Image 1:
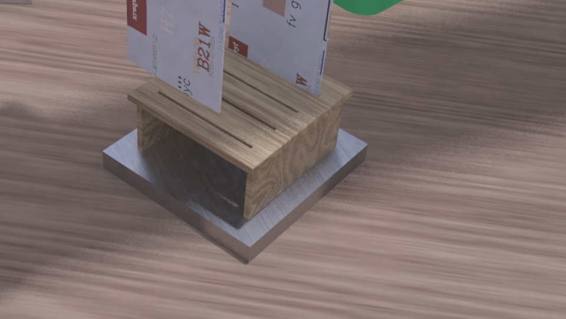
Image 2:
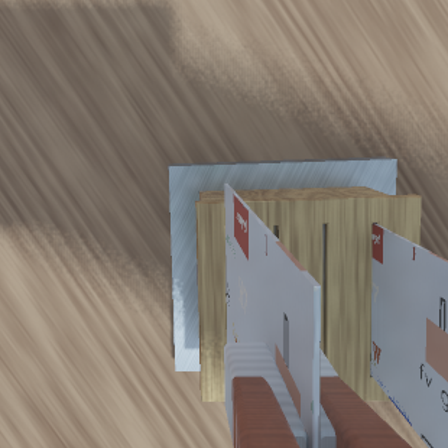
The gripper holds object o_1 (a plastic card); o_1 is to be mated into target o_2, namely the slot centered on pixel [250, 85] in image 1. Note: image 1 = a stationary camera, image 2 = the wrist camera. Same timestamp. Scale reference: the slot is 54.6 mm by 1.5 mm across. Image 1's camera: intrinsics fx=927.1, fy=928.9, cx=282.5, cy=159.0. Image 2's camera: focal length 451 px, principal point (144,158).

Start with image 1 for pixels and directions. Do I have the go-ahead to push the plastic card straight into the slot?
Not yet. Shift the plastic card 34.7 mm right and 16.1 mm away from the camera. Then guide it straight in.
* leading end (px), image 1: (173,85)
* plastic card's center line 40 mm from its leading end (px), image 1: (174,7)
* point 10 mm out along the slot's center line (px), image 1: (252,67)
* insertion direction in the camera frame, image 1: [-0.09, 0.74, 0.67]
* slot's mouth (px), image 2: (325,302)
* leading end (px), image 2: (227,266)
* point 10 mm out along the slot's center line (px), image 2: (336,315)
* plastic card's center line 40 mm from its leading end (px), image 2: (250,324)
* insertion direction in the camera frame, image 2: [0.05, -0.10, 0.99]
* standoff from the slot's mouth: 9.8 mm
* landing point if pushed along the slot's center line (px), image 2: (223,257)
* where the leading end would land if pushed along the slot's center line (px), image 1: (172,103)
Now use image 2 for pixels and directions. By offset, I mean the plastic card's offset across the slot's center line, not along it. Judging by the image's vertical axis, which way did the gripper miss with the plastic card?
Up
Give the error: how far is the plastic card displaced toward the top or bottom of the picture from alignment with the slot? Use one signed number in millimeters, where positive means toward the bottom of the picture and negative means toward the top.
-15.4 mm
